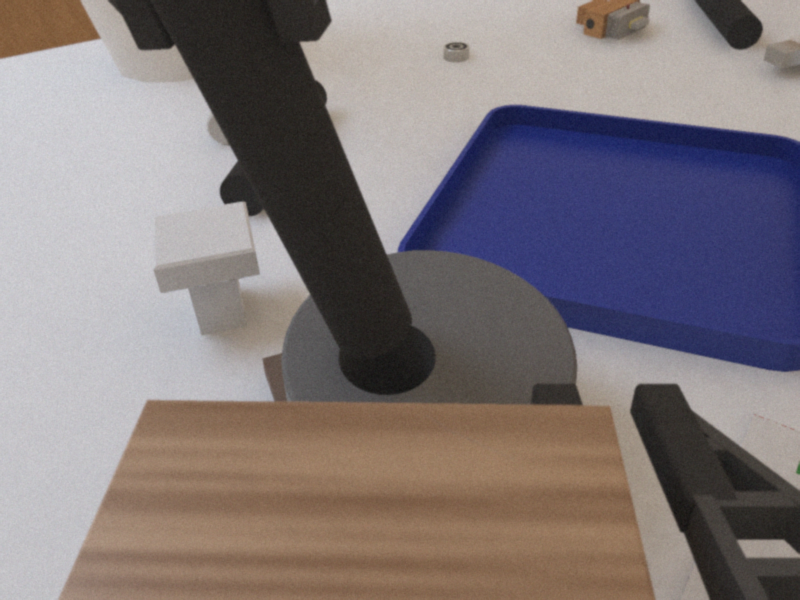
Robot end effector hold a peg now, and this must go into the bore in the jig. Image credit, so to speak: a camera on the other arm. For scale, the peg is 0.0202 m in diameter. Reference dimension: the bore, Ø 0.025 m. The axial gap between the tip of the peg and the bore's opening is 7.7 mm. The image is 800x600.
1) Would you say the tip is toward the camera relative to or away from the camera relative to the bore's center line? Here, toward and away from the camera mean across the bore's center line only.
away

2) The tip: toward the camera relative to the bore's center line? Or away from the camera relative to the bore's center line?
away

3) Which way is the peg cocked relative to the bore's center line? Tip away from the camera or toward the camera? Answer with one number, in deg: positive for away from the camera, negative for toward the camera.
-1

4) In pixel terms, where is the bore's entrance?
[387, 355]

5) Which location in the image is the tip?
[373, 327]

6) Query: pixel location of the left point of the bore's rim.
[338, 357]

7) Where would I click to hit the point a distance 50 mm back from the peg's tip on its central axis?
[298, 168]

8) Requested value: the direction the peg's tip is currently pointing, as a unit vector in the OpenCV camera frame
[0.28, 0.67, 0.68]

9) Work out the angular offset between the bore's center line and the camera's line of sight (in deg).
40°

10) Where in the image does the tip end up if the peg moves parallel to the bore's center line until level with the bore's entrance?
[374, 346]
